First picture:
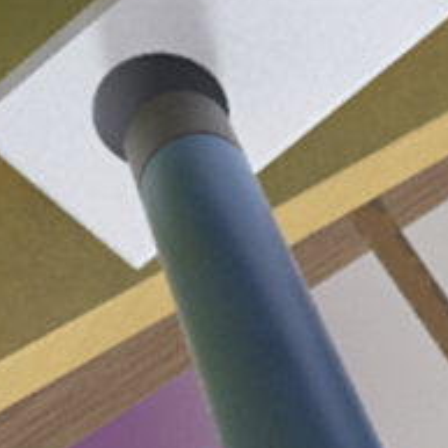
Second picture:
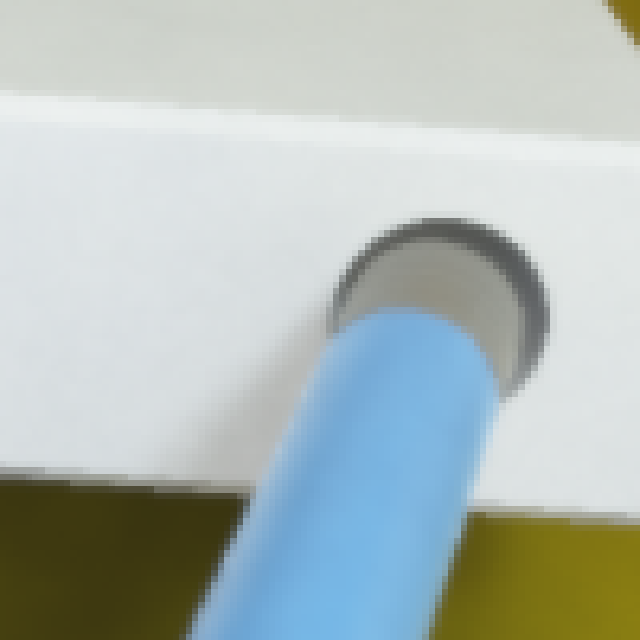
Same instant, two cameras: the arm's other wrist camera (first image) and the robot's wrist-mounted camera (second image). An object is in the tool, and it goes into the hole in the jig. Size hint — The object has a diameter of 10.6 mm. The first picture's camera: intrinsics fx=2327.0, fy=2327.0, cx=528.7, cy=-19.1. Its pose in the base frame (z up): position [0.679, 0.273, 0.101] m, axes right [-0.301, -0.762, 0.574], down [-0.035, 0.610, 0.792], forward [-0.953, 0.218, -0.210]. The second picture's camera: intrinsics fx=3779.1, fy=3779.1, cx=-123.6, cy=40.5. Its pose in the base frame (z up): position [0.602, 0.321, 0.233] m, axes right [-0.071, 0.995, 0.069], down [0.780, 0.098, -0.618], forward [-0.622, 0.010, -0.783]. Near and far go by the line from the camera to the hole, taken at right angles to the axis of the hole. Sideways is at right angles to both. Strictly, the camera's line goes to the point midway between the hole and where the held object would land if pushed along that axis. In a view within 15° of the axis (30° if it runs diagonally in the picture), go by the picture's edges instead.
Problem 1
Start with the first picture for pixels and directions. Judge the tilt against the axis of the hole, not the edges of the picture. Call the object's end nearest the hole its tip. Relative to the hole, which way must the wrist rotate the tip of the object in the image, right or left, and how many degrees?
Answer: Right, 9 degrees
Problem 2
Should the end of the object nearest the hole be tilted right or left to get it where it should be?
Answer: right
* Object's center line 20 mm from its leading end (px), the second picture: [390, 433]
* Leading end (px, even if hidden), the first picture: [178, 139]
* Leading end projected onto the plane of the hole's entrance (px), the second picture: [425, 295]
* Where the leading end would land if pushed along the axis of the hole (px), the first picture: [180, 116]
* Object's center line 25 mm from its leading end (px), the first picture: [214, 231]
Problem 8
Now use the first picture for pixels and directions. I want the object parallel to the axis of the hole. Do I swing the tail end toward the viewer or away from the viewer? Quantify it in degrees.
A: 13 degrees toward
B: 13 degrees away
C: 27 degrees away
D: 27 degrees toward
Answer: B
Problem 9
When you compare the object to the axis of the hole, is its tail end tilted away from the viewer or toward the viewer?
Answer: Toward
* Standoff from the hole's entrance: 4.4 mm
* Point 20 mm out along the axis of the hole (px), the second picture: [490, 440]
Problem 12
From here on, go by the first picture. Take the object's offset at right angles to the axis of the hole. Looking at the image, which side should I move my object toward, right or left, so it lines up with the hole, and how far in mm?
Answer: Left, 2.0 mm
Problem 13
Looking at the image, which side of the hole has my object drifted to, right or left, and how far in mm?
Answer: Right, 2.0 mm
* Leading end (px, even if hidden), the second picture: [435, 318]
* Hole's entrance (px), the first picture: [160, 112]
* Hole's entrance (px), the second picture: [439, 322]
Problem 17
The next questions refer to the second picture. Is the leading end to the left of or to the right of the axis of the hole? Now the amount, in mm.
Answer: 0.1 mm left
